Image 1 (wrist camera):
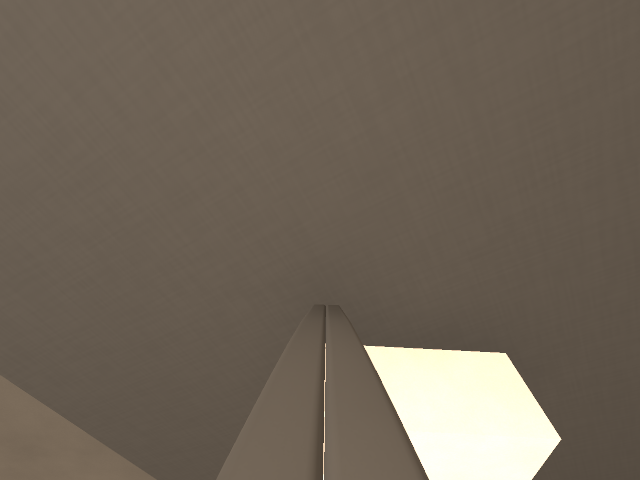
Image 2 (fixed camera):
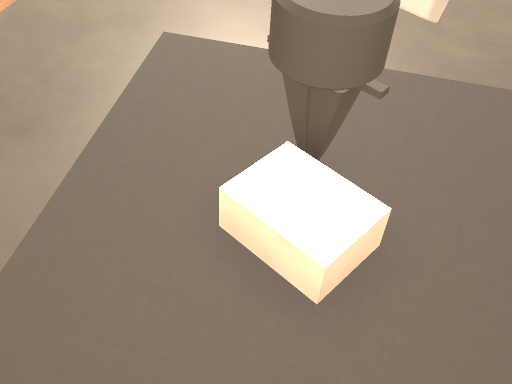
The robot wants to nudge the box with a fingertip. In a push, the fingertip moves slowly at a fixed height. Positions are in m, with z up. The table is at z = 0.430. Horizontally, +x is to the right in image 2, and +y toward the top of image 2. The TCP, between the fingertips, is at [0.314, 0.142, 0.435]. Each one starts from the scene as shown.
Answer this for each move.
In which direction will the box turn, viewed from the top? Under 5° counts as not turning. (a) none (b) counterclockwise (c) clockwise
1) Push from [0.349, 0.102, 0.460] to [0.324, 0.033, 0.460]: c
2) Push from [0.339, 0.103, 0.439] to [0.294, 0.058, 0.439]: a
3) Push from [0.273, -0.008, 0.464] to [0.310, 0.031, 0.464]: b
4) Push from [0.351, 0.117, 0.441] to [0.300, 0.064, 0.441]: a
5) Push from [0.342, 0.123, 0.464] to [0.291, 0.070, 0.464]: b
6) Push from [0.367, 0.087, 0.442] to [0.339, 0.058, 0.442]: c
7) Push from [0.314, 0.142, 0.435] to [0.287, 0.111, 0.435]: b
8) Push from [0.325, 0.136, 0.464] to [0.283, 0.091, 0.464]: b
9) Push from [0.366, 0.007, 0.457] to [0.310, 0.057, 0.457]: a
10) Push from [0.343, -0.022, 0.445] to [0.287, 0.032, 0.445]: c
